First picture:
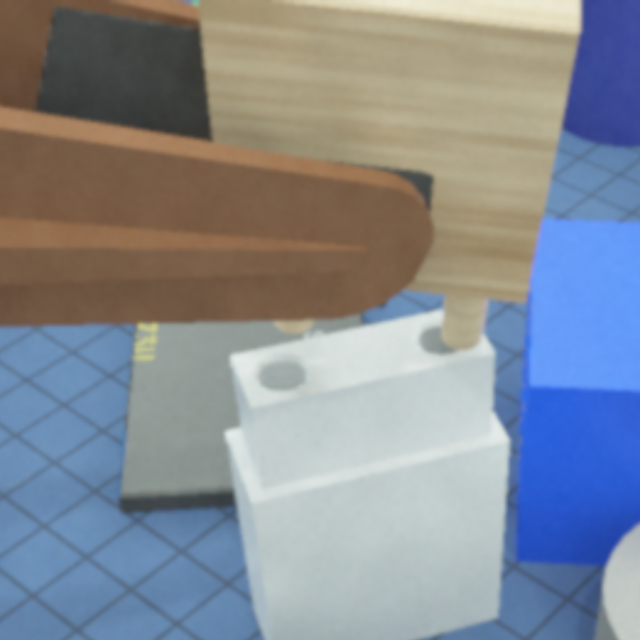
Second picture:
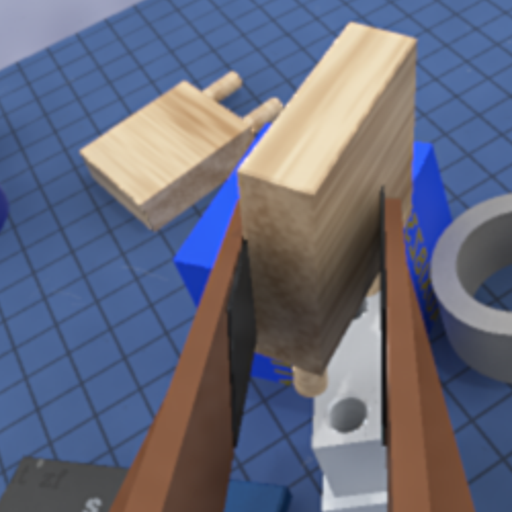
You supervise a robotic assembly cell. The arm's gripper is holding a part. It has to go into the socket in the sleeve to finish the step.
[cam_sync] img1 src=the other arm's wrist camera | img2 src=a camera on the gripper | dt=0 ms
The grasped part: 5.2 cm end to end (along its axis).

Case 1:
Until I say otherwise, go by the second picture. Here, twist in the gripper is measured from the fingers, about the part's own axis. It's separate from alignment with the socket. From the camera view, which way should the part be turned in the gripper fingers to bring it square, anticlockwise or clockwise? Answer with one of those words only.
anticlockwise
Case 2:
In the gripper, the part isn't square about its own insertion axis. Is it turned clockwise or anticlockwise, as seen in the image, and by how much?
clockwise, 23°
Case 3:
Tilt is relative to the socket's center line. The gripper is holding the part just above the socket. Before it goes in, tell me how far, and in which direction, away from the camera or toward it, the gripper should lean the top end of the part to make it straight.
5 degrees, away from the camera
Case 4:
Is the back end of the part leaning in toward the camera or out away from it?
toward
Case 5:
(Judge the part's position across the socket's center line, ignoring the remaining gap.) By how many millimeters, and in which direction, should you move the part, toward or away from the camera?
2.5 mm toward the camera
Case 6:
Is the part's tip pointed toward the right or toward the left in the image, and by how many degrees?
Toward the left, 12°
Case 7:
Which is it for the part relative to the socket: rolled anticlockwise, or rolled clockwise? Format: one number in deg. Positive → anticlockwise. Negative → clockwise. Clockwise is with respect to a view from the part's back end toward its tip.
-23
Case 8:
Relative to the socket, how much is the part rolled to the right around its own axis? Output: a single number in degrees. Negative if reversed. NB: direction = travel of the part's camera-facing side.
-23
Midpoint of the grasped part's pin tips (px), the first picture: (377, 328)
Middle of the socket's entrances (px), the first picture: (362, 354)
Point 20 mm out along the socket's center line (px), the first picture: (356, 222)
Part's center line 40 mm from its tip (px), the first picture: (389, 75)
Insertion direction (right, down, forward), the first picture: [0.00, 0.66, 0.75]
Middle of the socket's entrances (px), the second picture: (348, 356)
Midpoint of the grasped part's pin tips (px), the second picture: (340, 333)
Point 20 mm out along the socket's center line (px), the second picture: (318, 278)
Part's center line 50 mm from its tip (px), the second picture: (333, 108)
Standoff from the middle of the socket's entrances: 3.1 mm
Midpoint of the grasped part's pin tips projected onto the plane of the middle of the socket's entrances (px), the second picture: (344, 344)
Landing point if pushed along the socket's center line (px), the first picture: (378, 347)
